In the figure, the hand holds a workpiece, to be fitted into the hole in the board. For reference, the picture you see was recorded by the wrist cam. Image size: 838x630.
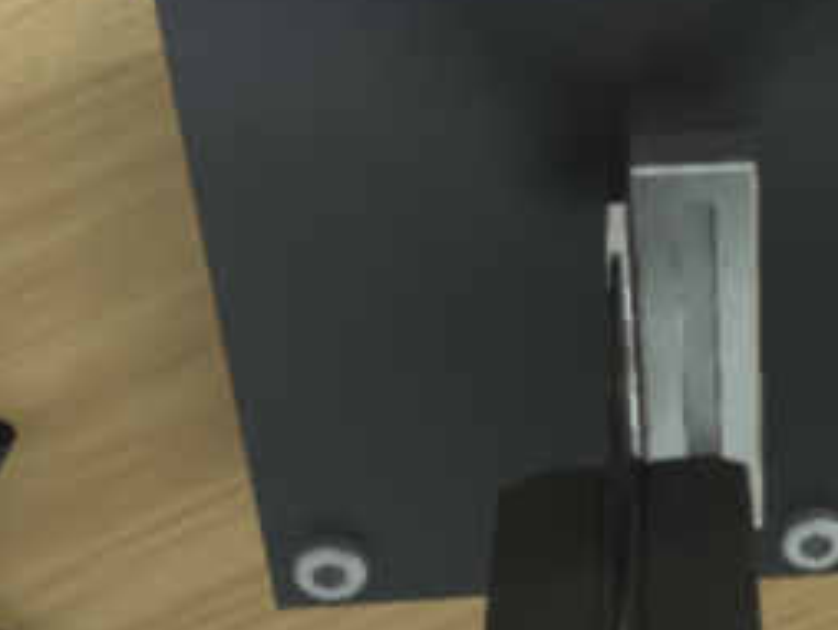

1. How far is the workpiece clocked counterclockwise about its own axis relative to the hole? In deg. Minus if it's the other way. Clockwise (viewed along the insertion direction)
0
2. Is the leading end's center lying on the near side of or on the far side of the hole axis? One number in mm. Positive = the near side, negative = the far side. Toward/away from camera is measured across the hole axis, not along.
3.9
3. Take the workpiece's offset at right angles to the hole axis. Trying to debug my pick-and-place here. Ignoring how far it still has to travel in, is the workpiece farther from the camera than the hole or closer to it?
Closer
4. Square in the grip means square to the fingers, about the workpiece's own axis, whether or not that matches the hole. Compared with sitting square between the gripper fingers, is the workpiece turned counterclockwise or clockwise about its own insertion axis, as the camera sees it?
Clockwise
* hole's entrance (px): [700, 362]
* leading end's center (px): [626, 326]
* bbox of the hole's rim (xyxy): [677, 205, 720, 504]
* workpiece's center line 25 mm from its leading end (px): [623, 561]
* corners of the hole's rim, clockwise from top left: [677, 207], [711, 205], [720, 502], [690, 504]
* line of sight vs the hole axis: 39 degrees
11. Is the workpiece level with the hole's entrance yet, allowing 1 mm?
yes
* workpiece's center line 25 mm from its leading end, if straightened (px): [623, 561]
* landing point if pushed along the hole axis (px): [626, 325]
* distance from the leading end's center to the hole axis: 6.9 mm
